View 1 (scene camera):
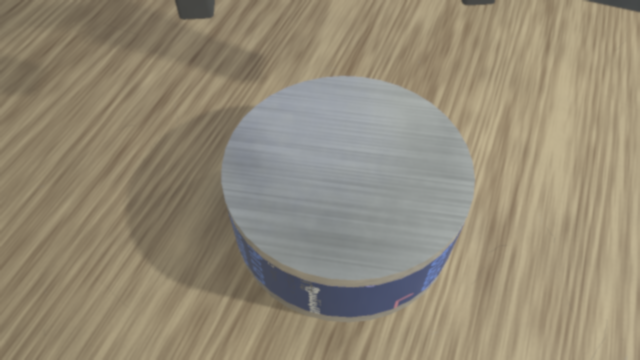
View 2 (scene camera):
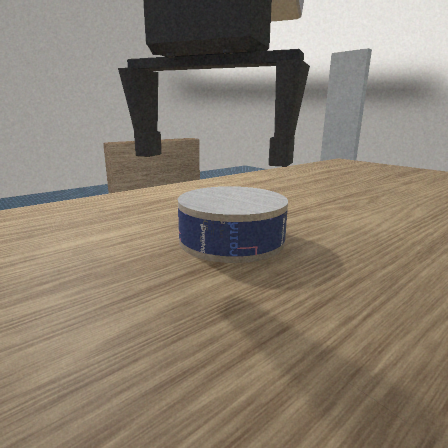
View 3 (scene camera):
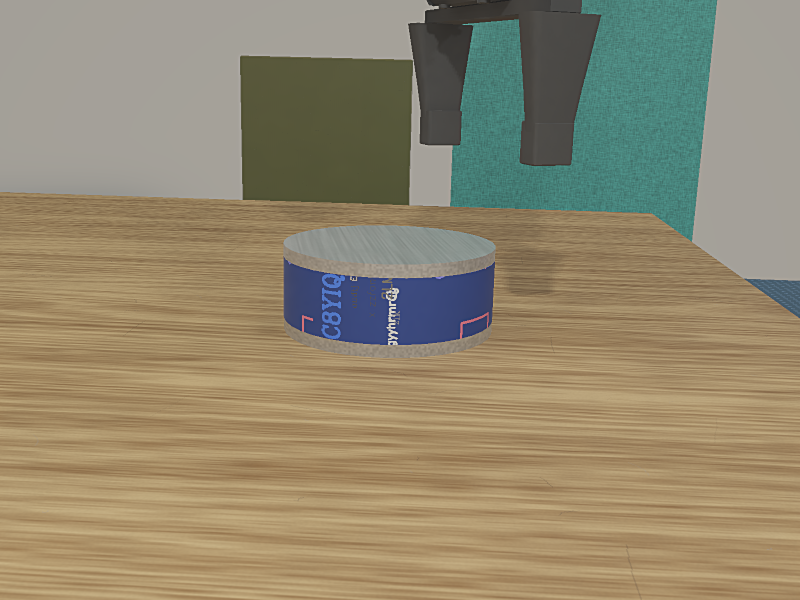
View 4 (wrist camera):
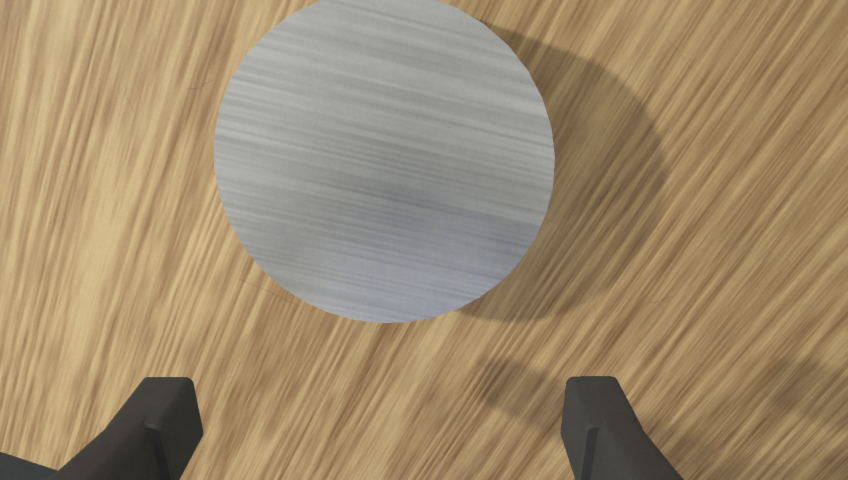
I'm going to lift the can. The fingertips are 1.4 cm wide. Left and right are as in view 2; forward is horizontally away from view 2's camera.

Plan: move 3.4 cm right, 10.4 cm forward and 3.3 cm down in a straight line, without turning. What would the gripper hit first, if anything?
Nothing
